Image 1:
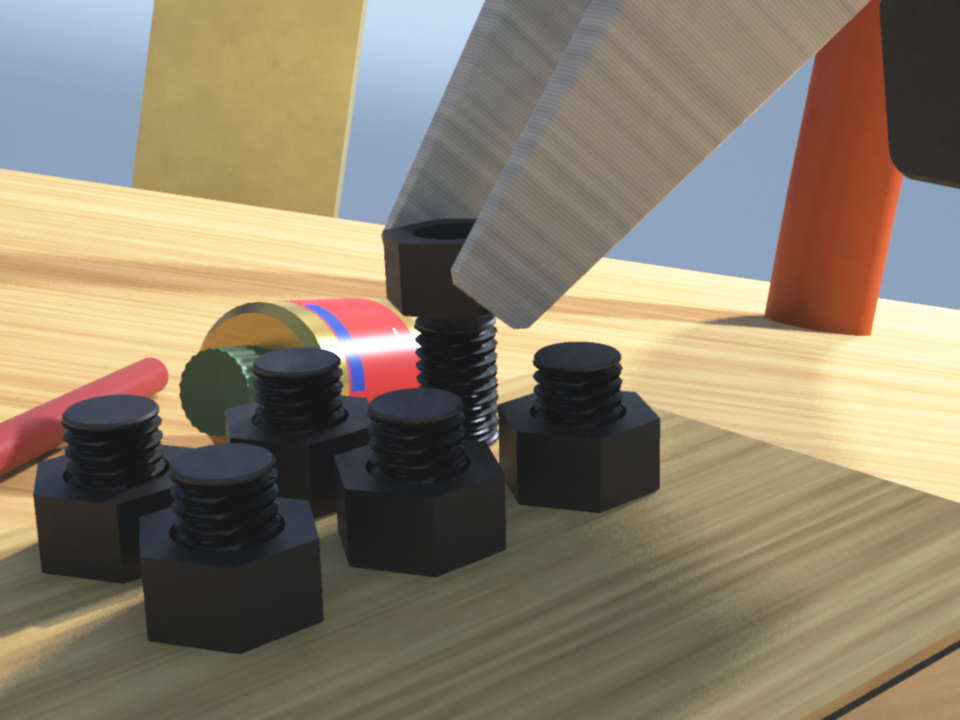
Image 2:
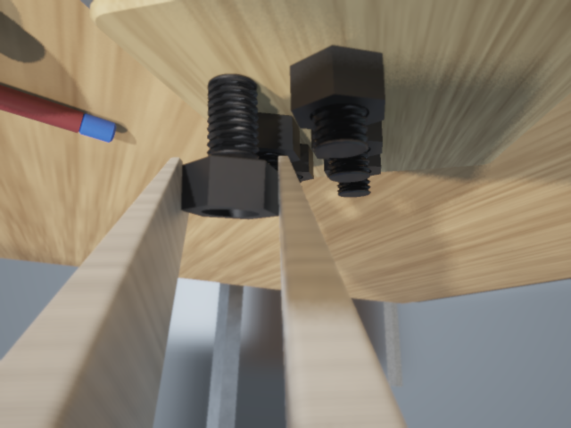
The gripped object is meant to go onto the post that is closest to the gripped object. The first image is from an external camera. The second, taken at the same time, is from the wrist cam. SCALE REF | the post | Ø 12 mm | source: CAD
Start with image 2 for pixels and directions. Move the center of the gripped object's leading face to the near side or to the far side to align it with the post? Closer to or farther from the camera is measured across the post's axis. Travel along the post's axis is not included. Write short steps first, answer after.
Image 2: leading end at (232, 168), post at (233, 160)
Image 1: leading end at (461, 302), post at (455, 317)
Let g be the gap along the axis, d the offset away from image 2's camera, and s the offset to the right in image 2
s ≈ -0.1 mm
In image 2 it looks 1.8 mm out along the axis: 0.96 g + 0.27 d = 1.8
In image 1 it looks 0.9 mm across the axis (right is positive): -0.94 d + 0.34 s = 0.9
Solving: g = 2.2 mm, d = -1.0 mm
Answer: Far side
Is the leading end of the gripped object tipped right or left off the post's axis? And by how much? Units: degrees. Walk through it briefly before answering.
Leading end at (232, 168)
10 mm back along its center line: (230, 212)
If it were straight, that would be at (233, 212)
The difference has a component of 2.3 px left
At about 4.55 px/mm, that's 2.3 / 4.55 = 0.5 mm
Its rear end leans asin(0.5 / 10) = 3° that way, so its leading end points right
Answer: Right, 3 degrees
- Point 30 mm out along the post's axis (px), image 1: (449, 105)
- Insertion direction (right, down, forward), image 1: [0.02, 0.95, 0.30]
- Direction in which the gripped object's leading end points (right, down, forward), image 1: [0.04, 0.97, 0.26]
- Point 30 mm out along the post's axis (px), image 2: (233, 294)
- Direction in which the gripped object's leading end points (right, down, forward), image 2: [0.03, -0.99, 0.14]
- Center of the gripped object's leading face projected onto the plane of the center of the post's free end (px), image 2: (232, 159)
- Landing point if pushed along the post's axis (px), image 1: (461, 316)
